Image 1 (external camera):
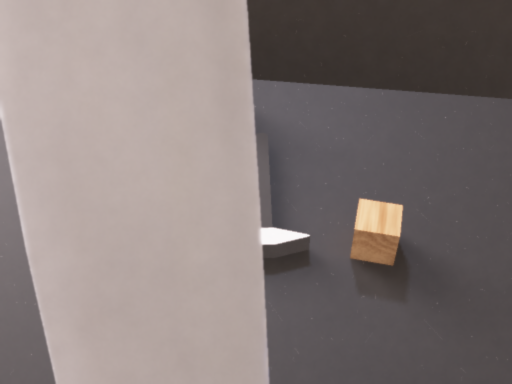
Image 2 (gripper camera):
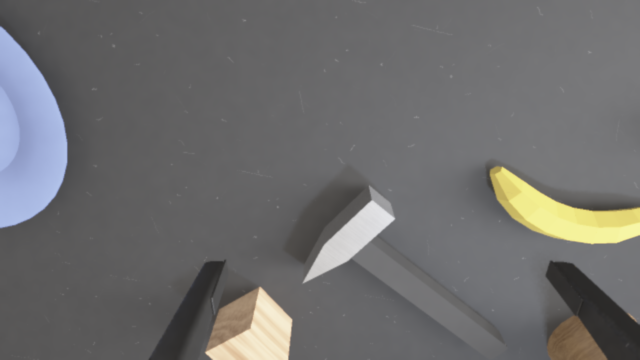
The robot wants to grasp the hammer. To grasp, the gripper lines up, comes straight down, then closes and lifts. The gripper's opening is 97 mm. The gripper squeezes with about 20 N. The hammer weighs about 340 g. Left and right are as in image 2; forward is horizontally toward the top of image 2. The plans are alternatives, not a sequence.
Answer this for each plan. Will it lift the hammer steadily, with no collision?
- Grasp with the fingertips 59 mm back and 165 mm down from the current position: No.
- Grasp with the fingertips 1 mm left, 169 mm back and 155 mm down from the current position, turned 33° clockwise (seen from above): No.
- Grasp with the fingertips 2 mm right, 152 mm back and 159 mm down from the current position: No.
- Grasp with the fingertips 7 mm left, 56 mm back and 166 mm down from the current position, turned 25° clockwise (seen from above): Yes.
